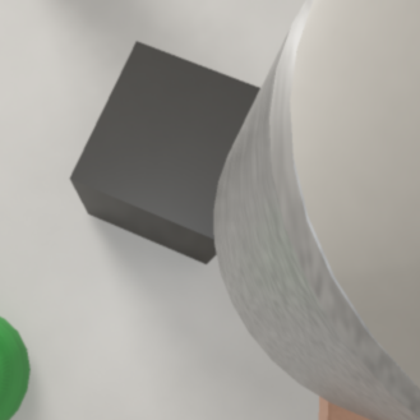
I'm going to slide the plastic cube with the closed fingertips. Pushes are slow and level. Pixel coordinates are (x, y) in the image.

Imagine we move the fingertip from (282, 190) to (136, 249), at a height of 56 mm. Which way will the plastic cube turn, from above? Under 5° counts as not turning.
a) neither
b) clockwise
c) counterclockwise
b
